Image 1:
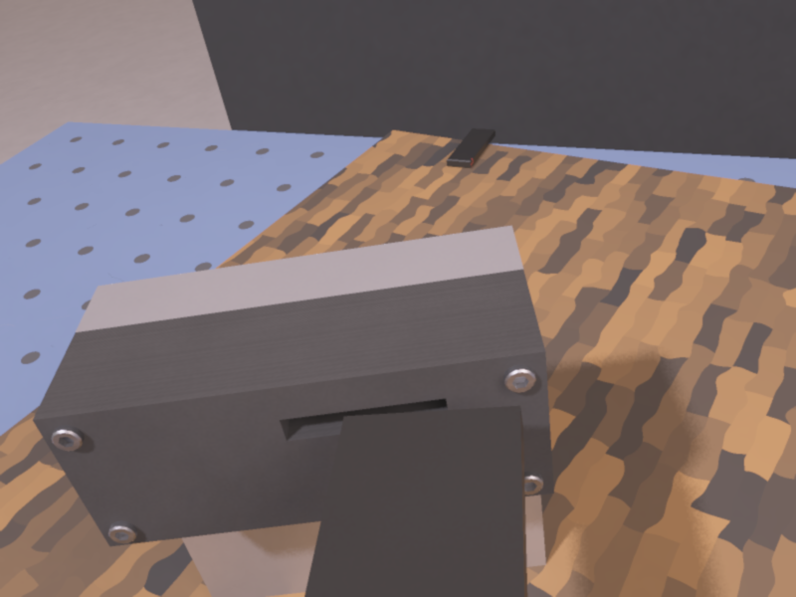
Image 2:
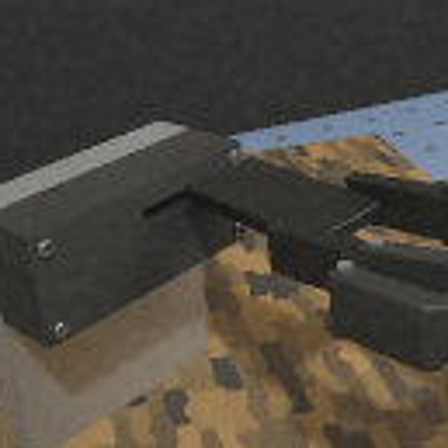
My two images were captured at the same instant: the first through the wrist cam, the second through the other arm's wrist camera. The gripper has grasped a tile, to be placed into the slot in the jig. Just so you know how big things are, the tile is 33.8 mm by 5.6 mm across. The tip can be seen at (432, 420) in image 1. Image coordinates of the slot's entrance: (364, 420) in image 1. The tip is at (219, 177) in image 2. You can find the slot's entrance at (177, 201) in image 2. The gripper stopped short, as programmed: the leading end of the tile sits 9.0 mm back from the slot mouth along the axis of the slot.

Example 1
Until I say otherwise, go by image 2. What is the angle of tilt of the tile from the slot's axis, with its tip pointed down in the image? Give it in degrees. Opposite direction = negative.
-4
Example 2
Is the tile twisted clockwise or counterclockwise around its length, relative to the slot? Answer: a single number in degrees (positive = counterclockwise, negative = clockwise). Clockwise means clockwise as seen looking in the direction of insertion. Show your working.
Across its tip, its midline runs from (218, 170) to (220, 184)
Matched to the slot, that would run from (219, 170) to (220, 184)
So it's rolled about 2° counterclockwise
Final answer: 2
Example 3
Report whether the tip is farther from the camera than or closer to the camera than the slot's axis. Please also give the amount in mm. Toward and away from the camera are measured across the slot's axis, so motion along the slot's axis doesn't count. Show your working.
Image 2: tip at (219, 177), slot at (177, 201)
Image 1: tip at (432, 420), slot at (364, 420)
Let g be the gap along the axis, d the offset away from image 2's camera, and s the offset downward in image 2
s ≈ -13.0 mm
In image 2 it looks 12.5 mm out along the axis: 0.74 g + 0.67 d + 0.02 s = 12.5
In image 1 it looks 13.0 mm across the axis (right is positive): 0.94 d - 0.35 s = 13.0
Solving: g = 9.1 mm, d = 9.0 mm
Final answer: farther, 9.0 mm
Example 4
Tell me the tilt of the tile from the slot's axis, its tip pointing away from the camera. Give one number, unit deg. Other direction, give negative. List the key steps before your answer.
If it were straight, the tile would be seen about 51° from end-on
It's seen about 44° from end-on
Its tail end leans 51 - 44 = 7° closer to the camera, so its tip points farther from the camera
Final answer: 7
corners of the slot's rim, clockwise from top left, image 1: (279, 420), (446, 398), (449, 420), (286, 441)
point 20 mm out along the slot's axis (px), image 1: (363, 497)
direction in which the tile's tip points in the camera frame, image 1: [0.11, -0.61, 0.78]
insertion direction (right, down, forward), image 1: [-0.02, -0.59, 0.80]
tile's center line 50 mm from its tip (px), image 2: (317, 215)
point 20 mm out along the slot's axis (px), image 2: (216, 214)
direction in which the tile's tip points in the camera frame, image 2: [-0.64, -0.23, 0.73]
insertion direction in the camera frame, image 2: [-0.73, -0.19, 0.65]
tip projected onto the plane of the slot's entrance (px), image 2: (202, 172)
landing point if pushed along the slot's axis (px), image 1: (430, 388)
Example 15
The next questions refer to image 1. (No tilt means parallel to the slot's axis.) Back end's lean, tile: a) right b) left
b
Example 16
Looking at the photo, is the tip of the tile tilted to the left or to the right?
To the right.
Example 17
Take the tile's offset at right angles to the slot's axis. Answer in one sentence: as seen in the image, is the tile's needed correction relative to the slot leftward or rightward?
Its needed correction is leftward.
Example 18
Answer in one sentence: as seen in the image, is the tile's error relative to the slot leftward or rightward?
Its error is rightward.
